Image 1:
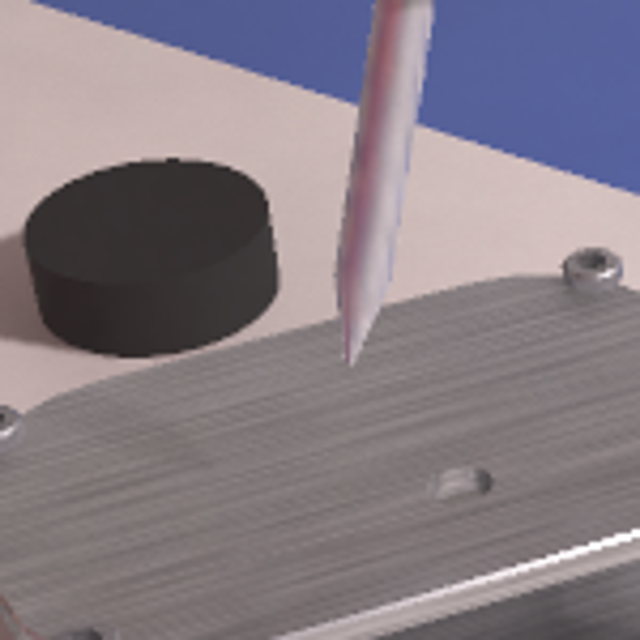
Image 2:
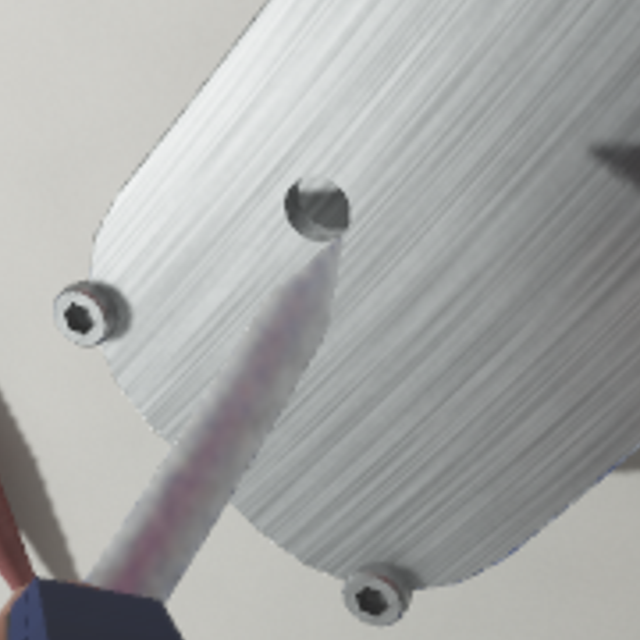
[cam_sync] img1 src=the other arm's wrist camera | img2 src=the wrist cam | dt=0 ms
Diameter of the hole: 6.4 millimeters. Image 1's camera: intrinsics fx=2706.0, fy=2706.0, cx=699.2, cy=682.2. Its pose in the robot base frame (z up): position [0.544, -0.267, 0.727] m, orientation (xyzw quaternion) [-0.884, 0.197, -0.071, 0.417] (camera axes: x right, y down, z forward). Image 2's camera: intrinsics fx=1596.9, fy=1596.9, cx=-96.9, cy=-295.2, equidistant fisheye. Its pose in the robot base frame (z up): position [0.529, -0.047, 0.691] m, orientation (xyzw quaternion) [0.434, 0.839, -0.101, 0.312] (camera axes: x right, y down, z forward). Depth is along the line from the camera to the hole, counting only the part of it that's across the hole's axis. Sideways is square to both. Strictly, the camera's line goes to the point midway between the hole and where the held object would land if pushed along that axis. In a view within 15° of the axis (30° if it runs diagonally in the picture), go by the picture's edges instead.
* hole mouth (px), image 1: (460, 484)
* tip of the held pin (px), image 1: (349, 363)
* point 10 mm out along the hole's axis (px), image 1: (451, 401)
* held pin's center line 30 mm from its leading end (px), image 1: (397, 50)
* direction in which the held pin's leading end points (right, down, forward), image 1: [-0.19, 0.92, 0.33]
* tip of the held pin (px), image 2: (338, 240)
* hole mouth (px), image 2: (317, 209)
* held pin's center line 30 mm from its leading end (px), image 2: (152, 549)
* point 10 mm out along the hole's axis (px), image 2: (268, 252)
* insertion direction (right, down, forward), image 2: [0.61, -0.10, 0.79]
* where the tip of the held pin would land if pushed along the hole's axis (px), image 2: (405, 174)
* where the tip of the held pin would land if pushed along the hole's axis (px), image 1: (367, 487)
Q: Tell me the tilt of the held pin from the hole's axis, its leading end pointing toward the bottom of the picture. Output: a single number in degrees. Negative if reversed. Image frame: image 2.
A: -14
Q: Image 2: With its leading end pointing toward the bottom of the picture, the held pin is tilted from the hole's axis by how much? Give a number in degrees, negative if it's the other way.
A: -14
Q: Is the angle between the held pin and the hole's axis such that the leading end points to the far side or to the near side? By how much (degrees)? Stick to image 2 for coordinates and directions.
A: near side, 20 degrees
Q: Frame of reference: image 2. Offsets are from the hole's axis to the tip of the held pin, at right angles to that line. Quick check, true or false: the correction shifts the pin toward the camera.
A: False
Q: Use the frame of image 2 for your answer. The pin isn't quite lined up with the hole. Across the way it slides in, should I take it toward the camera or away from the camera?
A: away
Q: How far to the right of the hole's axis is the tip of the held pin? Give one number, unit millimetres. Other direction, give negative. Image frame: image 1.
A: -9.2
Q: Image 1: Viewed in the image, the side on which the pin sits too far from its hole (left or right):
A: Left
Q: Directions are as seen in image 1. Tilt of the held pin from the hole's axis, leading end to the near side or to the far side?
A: near side
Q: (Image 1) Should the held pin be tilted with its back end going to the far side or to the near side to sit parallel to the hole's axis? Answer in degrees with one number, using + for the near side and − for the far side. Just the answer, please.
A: +18
